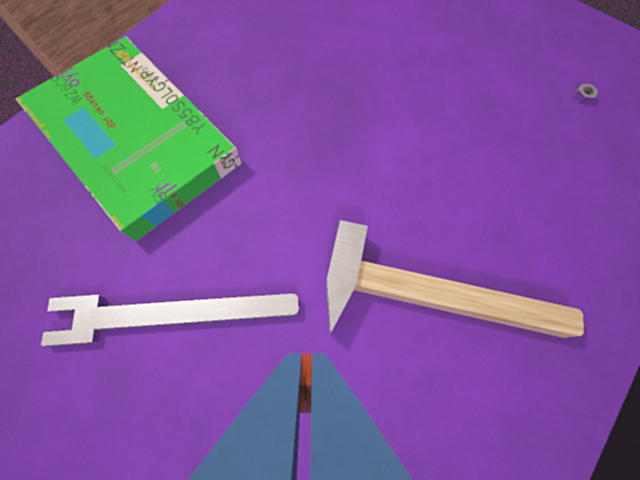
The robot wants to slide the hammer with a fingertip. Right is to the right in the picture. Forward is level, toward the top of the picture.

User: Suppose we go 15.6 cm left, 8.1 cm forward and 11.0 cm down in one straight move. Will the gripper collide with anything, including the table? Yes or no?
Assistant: No
